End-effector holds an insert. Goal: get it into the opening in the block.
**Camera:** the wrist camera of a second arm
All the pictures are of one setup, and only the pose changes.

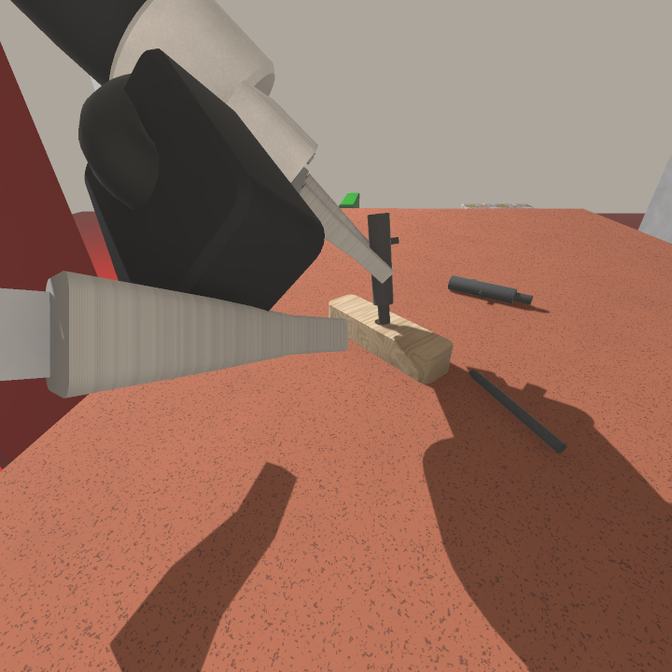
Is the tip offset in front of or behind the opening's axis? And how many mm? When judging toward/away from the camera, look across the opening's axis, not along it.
In front, 3.4 mm
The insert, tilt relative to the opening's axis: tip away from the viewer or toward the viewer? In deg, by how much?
Toward, 13.6°
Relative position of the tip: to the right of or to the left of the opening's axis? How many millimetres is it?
Right, 2.1 mm
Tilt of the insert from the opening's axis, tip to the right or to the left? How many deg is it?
Right, 6.3°
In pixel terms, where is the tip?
(384, 323)

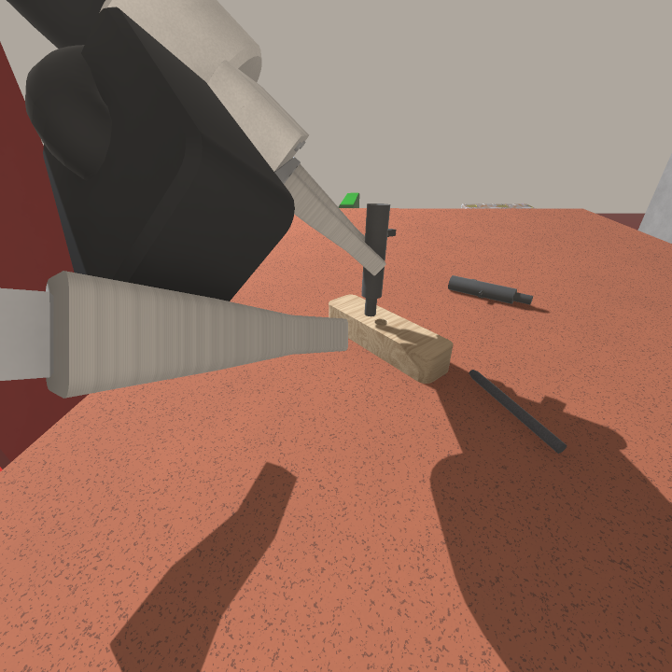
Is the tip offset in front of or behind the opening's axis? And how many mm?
In front, 1.5 mm
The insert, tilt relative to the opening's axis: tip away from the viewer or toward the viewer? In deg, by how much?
Toward, 5.8°
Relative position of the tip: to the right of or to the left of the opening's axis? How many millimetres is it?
Left, 8.2 mm
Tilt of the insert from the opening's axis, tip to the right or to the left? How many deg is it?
Left, 2.2°
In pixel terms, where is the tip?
(370, 314)

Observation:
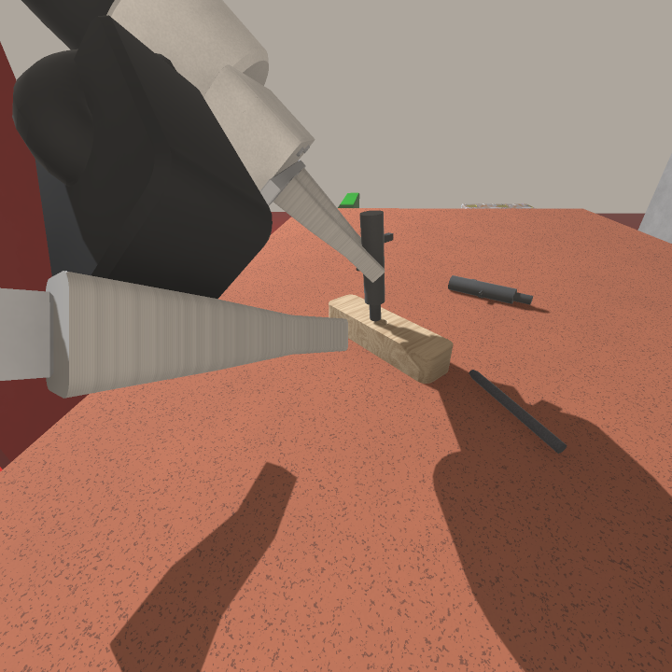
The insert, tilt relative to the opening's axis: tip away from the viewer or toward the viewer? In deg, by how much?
Away, 0.6°
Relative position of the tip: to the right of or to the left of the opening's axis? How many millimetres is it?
Left, 4.3 mm
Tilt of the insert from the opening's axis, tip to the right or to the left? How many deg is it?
Right, 4.0°
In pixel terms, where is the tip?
(375, 318)

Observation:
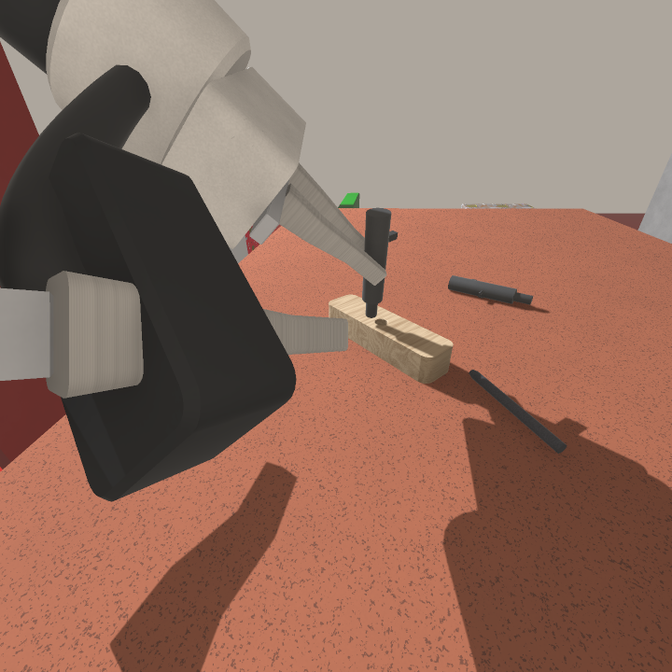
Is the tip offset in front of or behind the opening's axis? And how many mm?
In front, 1.3 mm
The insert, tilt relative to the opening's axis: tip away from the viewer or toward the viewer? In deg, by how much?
Away, 10.0°
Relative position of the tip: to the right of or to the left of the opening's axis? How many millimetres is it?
Left, 7.5 mm
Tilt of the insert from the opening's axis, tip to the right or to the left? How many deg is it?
Left, 1.9°
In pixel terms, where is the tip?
(371, 314)
